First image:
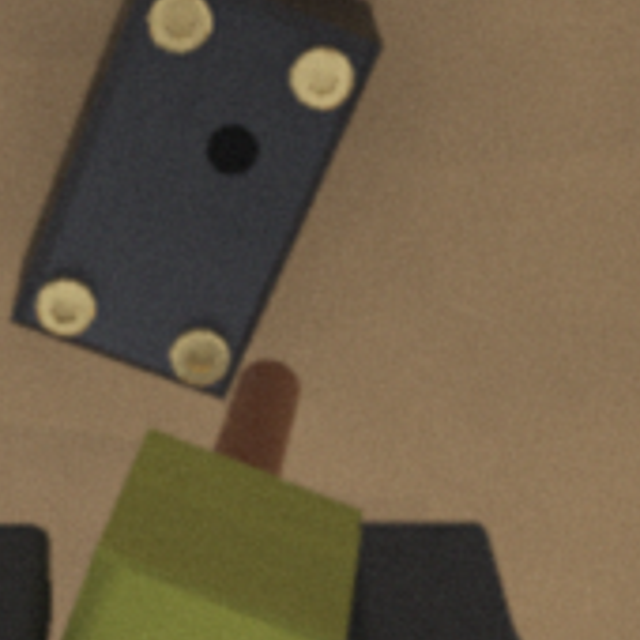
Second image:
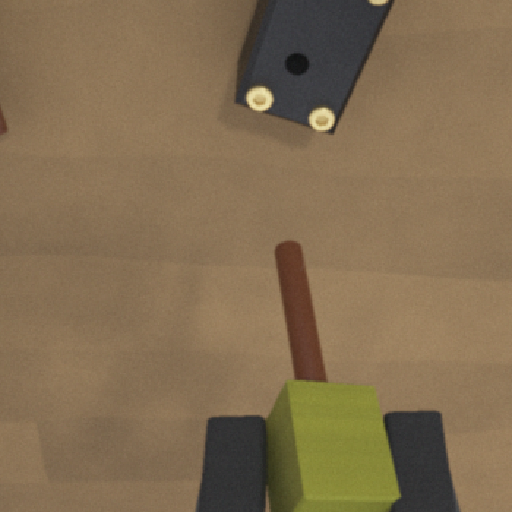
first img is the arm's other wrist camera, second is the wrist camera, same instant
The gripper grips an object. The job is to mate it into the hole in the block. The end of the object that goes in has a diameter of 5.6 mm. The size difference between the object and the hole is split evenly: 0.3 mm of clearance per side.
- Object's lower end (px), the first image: [268, 390]
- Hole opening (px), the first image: [232, 150]
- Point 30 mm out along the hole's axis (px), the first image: [237, 235]
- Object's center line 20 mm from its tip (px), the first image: [243, 474]
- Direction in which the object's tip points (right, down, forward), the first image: [0.14, -0.37, 0.92]
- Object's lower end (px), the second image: [288, 250]
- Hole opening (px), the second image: [297, 64]
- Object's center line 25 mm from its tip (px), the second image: [305, 351]
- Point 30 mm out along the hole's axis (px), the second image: [297, 131]
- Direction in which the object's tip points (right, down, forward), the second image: [-0.16, -0.79, 0.59]
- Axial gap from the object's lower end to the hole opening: 71 mm
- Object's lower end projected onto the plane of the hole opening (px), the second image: [290, 65]
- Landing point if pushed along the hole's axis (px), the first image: [247, 147]

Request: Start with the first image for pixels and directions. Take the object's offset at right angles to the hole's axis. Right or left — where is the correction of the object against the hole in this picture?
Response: Left

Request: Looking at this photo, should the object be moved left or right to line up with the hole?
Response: It should be moved left.

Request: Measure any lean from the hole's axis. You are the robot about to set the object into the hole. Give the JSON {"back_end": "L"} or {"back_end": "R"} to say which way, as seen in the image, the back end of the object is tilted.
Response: {"back_end": "L"}

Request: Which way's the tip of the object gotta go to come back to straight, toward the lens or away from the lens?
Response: Toward

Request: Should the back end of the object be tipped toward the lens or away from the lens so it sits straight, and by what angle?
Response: Away from the lens, 5°
